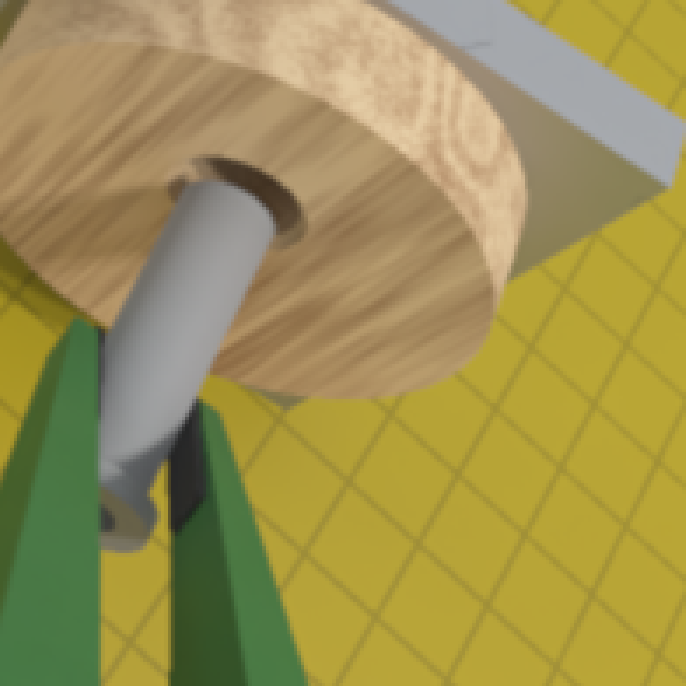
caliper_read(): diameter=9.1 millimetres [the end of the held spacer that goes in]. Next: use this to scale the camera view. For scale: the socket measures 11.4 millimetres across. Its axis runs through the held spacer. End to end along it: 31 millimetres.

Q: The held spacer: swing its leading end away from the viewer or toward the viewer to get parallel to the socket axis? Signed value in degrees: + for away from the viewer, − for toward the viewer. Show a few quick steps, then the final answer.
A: If it were straight, the held spacer would be seen about 58° from end-on
It's seen about 57° from end-on
Its rear end leans 58 - 57 = 1° toward the viewer, so its leading end points away from the viewer
So: -1

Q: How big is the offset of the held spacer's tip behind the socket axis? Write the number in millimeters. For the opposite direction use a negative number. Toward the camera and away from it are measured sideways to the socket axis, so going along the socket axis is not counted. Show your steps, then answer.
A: Leading end at [227, 214], socket at [236, 204]
Gap along the axis ≈ 0.4 mm
Pushed straight in, it lands at [228, 210]
Its miss has a component of 9.3 px away from the viewer
Scale that way ≈ 6.03 px/mm
Offset = 9.3 / 6.03 = 1.5 mm
So: 1.5

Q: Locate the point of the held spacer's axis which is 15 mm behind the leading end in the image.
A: [160, 346]

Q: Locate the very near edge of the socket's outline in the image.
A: [250, 171]

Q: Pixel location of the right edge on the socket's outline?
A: [294, 229]

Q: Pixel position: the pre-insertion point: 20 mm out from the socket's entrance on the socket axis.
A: [155, 389]

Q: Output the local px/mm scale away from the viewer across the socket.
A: 6.1

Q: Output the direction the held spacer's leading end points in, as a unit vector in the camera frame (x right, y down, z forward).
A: [0.41, -0.71, 0.58]
